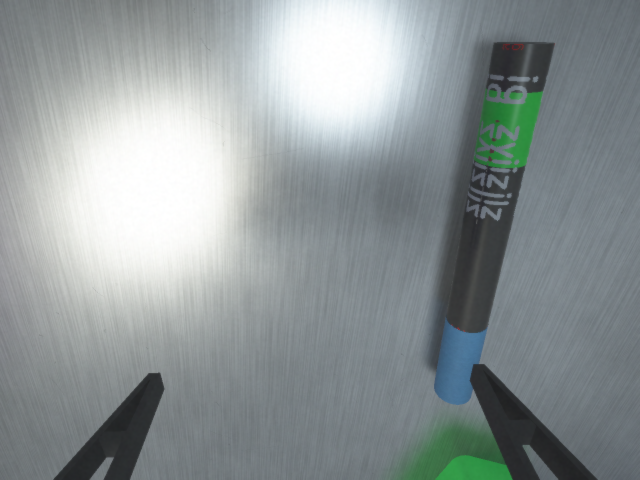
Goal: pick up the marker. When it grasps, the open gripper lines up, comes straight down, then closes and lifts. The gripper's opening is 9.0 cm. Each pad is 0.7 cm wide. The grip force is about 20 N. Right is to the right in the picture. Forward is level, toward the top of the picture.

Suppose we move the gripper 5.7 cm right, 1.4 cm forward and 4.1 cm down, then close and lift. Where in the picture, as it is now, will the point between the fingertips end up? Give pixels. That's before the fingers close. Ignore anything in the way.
(469, 259)

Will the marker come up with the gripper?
Yes.
